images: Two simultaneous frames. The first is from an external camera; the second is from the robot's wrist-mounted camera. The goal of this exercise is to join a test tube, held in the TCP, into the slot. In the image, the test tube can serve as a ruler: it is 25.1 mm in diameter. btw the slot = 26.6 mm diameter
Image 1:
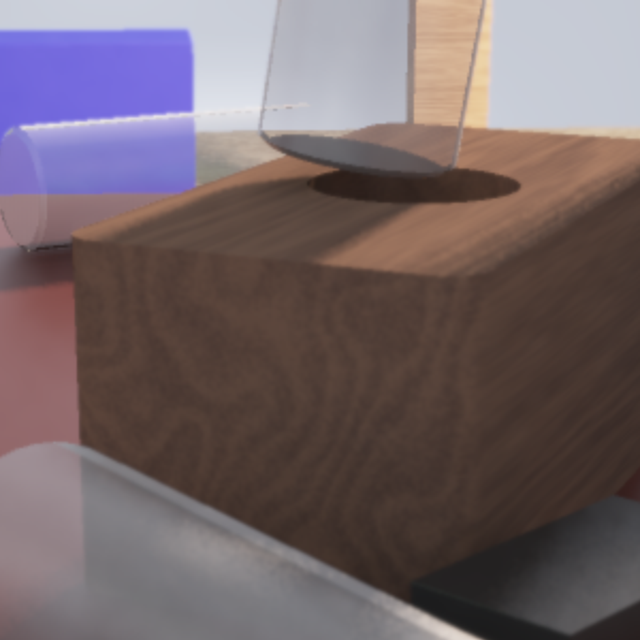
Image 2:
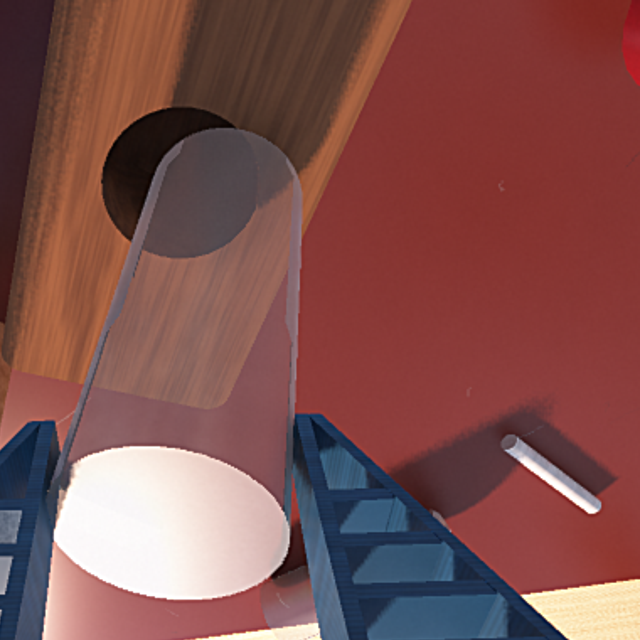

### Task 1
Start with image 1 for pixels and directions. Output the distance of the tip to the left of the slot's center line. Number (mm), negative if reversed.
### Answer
7
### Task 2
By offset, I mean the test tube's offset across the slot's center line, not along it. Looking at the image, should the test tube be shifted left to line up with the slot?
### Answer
No
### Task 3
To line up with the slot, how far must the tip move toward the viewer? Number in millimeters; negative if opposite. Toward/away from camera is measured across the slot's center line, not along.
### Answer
1
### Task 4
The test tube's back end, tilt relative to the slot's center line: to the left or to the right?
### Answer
right
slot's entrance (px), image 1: (413, 183)
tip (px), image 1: (355, 155)
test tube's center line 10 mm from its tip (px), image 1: (369, 75)
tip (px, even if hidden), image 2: (226, 201)
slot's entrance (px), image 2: (181, 188)
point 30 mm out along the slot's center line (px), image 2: (186, 291)
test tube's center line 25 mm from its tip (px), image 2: (210, 287)
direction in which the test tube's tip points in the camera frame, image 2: [0.13, -0.72, 0.68]
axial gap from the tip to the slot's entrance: 3 mm
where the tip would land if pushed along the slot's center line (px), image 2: (224, 192)
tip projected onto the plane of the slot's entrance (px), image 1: (355, 181)
